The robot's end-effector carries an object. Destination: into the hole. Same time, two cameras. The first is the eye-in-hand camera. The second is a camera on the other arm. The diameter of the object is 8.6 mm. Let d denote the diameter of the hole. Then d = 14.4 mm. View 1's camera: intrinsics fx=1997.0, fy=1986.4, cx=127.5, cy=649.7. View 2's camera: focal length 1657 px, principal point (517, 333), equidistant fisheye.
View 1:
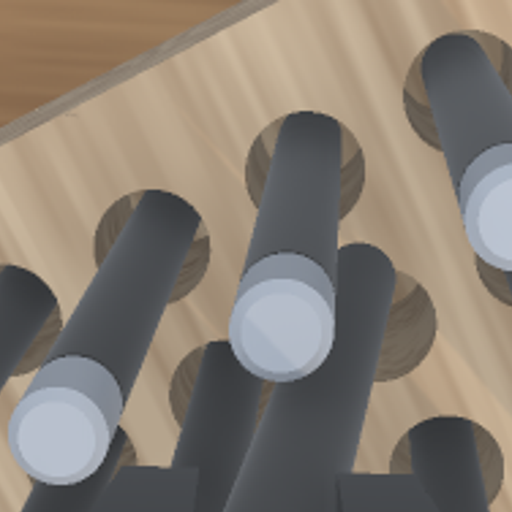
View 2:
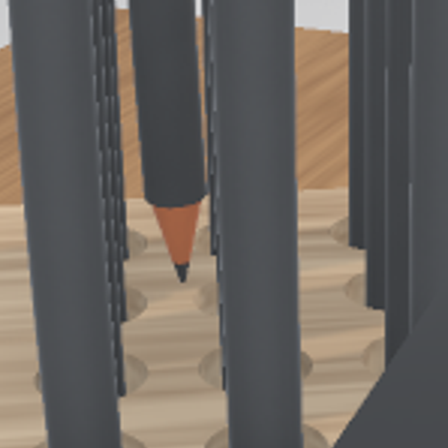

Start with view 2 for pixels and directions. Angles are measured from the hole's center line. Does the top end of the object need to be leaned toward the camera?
No

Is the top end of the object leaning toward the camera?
Yes

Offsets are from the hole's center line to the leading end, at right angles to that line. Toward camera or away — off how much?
2.2 mm away from the camera.

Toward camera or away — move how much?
2.2 mm toward the camera.

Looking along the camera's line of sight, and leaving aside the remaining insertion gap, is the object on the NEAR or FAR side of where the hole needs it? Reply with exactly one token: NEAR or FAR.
FAR

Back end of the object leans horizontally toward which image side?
Left

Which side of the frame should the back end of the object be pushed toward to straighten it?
Right

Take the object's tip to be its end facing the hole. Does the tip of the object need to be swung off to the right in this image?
No.

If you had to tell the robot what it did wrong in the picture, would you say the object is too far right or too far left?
I'd say it's too far left.

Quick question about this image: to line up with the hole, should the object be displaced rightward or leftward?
It should be displaced rightward.

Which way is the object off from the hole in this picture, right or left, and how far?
Left, 8.6 mm
